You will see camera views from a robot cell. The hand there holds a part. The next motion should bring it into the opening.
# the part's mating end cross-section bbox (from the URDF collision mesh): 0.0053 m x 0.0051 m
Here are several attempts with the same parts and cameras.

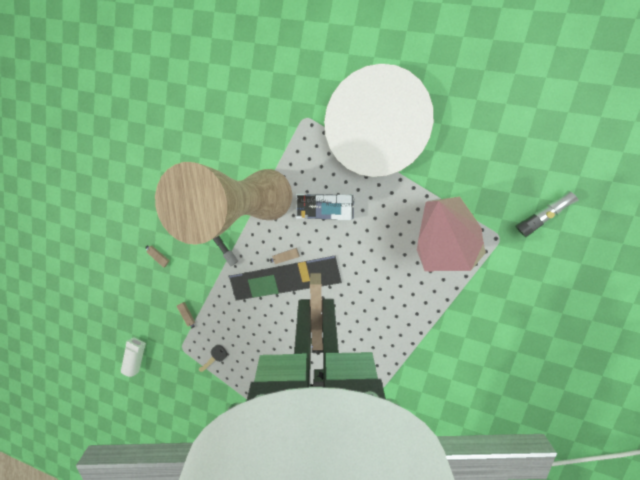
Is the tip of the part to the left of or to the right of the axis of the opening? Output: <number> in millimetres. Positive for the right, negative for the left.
-1.9
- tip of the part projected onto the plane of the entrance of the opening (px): (318, 371)

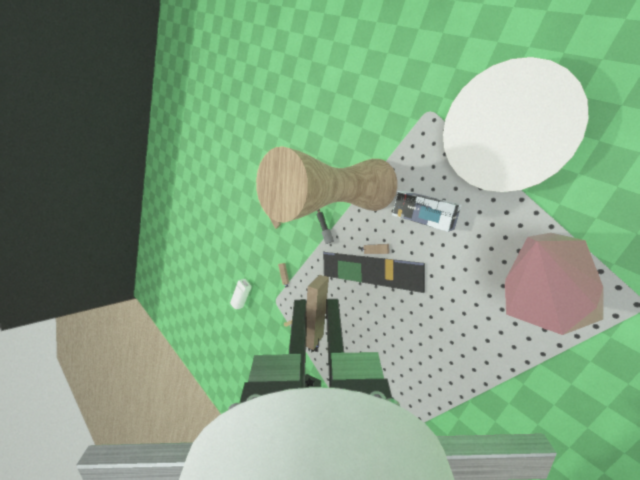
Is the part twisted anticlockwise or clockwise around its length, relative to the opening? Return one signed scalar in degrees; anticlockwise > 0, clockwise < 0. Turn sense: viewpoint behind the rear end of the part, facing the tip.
2
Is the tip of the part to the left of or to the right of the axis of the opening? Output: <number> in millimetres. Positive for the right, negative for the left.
1.2
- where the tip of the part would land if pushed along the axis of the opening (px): (312, 378)

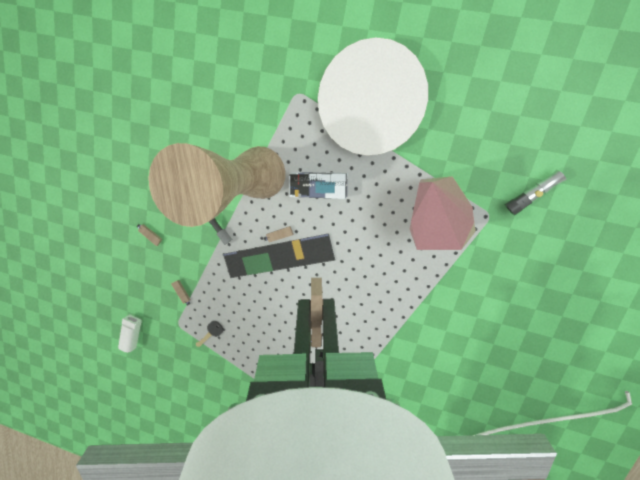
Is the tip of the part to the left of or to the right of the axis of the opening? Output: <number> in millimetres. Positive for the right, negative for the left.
-3.3
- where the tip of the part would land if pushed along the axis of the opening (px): (316, 358)

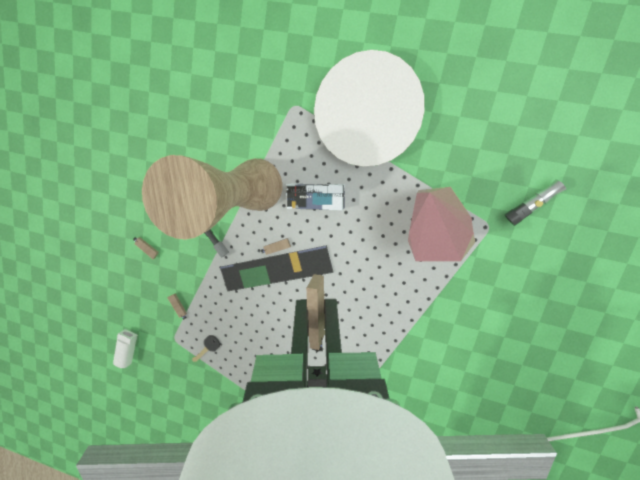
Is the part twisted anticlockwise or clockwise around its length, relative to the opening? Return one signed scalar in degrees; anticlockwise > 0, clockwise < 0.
-16
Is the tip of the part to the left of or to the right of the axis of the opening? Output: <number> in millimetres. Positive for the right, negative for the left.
0.6
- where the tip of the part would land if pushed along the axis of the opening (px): (318, 367)

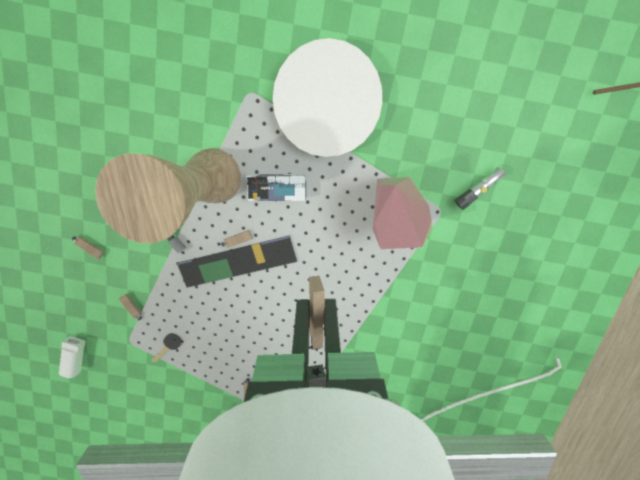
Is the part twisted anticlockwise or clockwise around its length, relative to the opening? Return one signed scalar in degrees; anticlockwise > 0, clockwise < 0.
0
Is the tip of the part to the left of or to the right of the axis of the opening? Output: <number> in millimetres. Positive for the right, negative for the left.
0.0
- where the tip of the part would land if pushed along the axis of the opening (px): (316, 371)

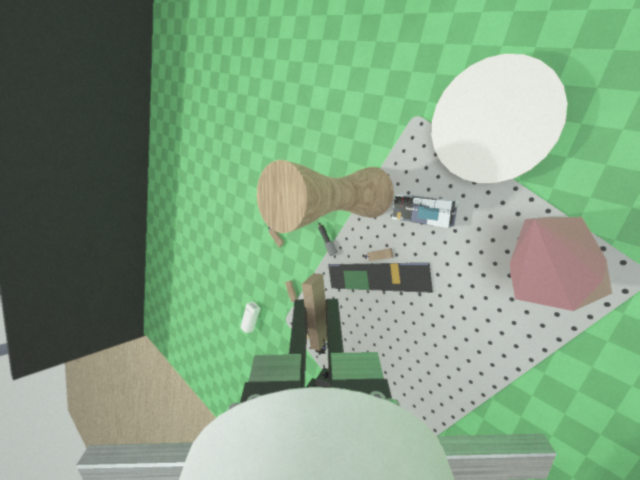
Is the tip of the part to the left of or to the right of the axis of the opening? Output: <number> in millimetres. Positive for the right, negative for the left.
-2.2
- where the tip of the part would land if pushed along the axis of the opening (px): (322, 381)

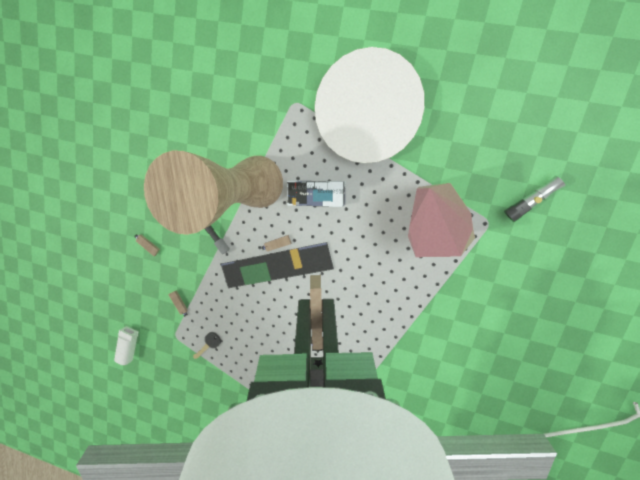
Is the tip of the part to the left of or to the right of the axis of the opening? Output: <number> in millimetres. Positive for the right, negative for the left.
0.0
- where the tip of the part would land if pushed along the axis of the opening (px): (318, 362)

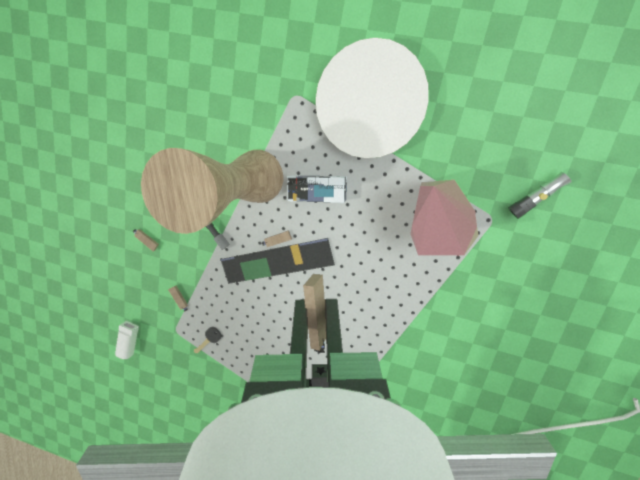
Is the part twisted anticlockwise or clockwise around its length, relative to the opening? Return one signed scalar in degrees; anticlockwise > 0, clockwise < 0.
-21
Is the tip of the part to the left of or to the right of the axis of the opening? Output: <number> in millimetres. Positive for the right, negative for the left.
0.0
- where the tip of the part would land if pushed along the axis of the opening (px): (320, 366)
